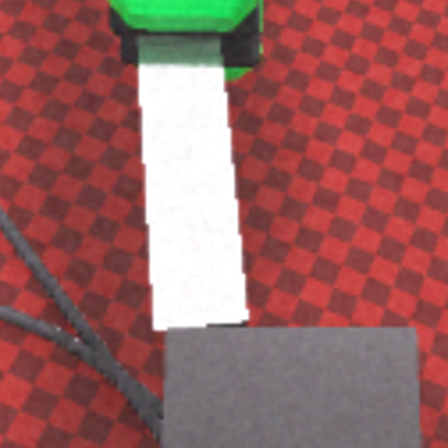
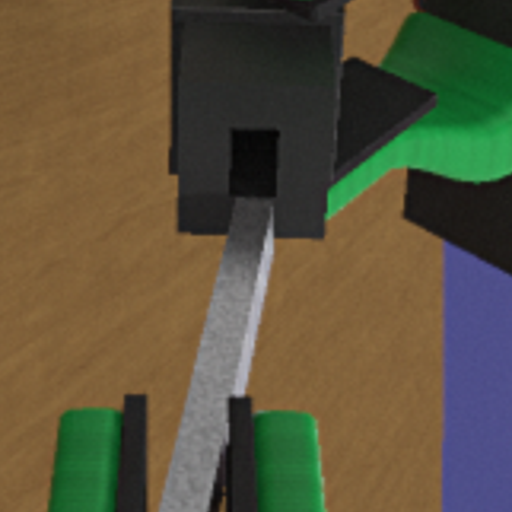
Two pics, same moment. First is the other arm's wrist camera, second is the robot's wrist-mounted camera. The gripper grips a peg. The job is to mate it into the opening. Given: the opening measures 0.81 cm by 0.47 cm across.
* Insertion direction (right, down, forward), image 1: [0.00, 0.90, -0.44]
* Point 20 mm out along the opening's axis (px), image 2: (252, 310)
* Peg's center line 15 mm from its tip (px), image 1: (188, 157)
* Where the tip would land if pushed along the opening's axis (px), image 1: (201, 343)
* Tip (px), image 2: (255, 225)
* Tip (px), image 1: (201, 333)

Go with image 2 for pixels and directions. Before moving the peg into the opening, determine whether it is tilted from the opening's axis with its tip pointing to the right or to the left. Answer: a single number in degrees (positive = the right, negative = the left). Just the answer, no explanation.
9

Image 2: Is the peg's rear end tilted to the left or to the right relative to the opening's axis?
Left
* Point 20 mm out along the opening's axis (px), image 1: (291, 99)
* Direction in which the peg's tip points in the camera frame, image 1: [0.11, 0.81, -0.57]
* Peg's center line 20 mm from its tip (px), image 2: (217, 393)

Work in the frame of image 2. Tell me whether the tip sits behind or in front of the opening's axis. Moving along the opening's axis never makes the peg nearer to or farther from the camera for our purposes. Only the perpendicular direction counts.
Behind

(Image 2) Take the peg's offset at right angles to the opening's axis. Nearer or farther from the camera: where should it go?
nearer

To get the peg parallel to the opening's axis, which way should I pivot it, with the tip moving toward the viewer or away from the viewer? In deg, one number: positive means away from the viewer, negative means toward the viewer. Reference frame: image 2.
6
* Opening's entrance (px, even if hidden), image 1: (291, 344)
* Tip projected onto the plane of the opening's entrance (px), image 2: (255, 219)
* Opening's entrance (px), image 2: (253, 163)

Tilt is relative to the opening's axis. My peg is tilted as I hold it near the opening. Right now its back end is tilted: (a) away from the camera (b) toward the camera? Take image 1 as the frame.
a

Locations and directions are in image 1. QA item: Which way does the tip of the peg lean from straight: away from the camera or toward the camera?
The tip leans 9° toward the camera.
